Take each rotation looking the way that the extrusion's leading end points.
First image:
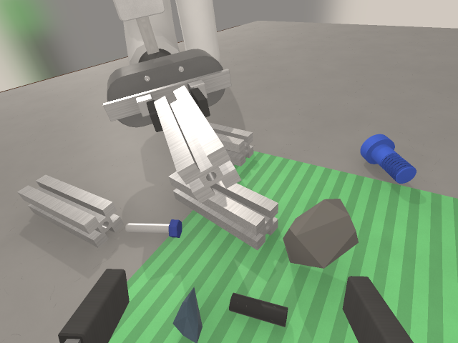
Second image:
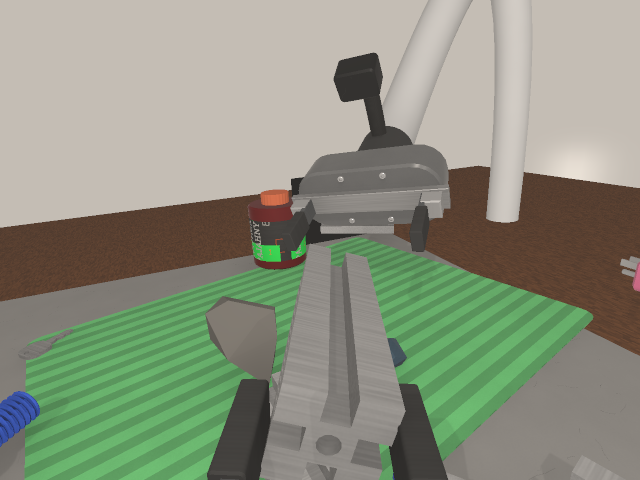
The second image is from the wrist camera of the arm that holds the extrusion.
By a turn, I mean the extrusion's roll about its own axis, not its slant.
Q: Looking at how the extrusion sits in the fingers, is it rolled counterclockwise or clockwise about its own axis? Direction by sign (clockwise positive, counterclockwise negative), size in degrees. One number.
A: 13.3

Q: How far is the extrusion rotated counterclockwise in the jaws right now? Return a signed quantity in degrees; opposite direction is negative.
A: -13.3

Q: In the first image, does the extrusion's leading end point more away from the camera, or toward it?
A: toward
